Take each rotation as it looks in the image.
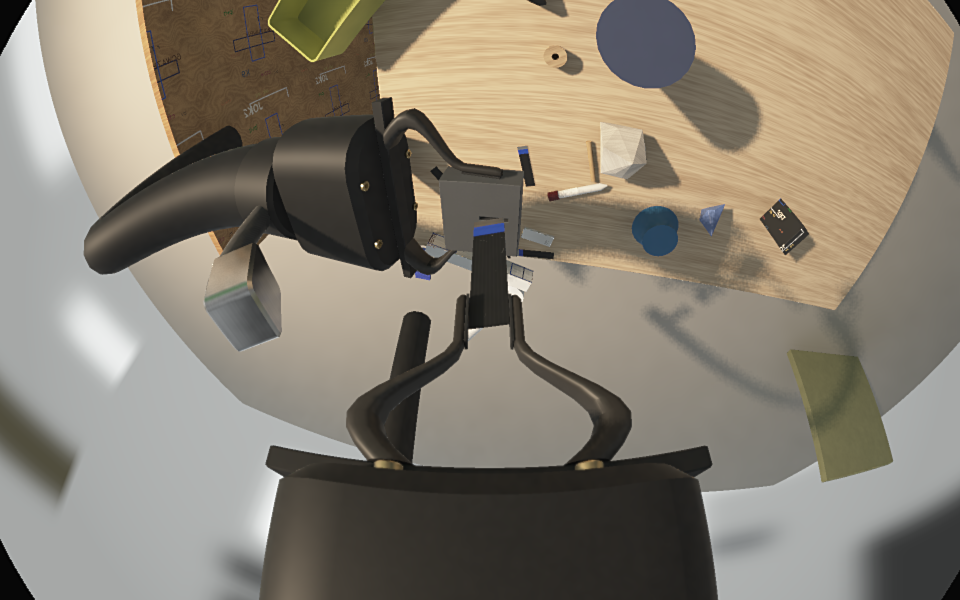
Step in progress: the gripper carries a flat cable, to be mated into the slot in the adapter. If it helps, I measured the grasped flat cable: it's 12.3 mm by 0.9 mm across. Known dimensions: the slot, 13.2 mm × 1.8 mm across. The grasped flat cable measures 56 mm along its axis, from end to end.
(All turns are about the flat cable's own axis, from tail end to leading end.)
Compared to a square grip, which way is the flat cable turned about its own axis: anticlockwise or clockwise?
Anticlockwise
